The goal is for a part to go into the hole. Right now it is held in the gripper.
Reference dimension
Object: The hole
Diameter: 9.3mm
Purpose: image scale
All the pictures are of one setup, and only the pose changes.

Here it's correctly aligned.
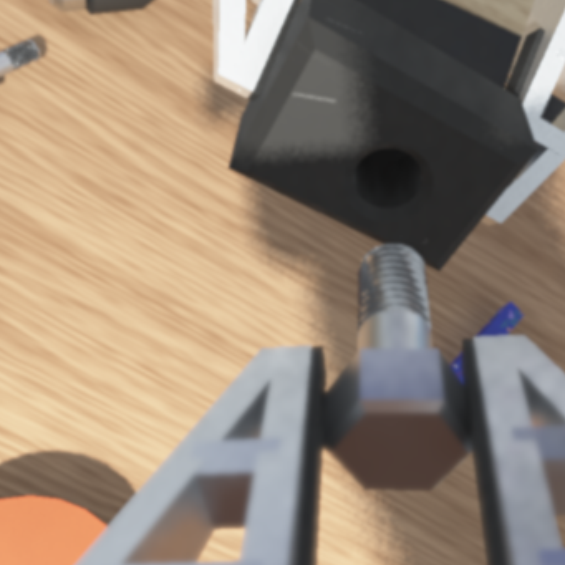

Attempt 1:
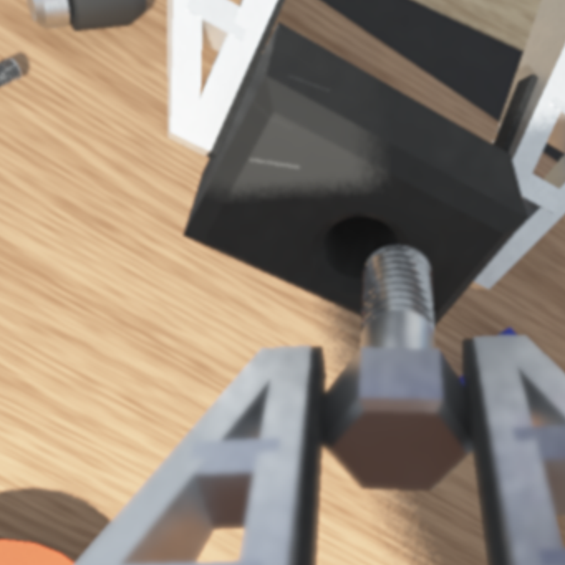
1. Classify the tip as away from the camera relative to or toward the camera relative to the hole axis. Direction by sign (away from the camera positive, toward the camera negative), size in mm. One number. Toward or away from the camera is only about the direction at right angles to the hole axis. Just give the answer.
-0.3
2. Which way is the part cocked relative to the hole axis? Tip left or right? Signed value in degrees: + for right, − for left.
1
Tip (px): [397, 271]
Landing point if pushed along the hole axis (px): [396, 252]

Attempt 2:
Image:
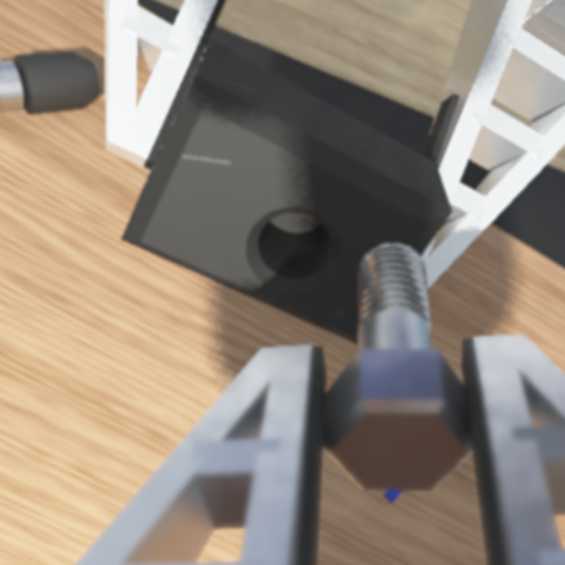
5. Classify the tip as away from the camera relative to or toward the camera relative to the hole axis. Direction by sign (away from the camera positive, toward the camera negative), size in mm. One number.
-0.9
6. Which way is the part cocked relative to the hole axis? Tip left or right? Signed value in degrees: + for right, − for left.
3
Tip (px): [391, 270]
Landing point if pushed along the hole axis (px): [386, 239]

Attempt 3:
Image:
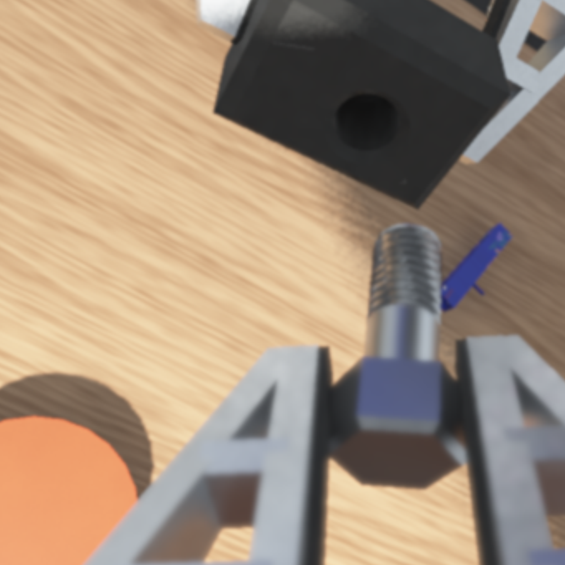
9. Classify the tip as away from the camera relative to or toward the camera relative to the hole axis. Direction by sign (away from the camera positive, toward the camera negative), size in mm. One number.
-2.6
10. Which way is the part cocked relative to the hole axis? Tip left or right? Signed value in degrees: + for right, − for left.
5
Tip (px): [407, 246]
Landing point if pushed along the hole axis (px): [398, 110]
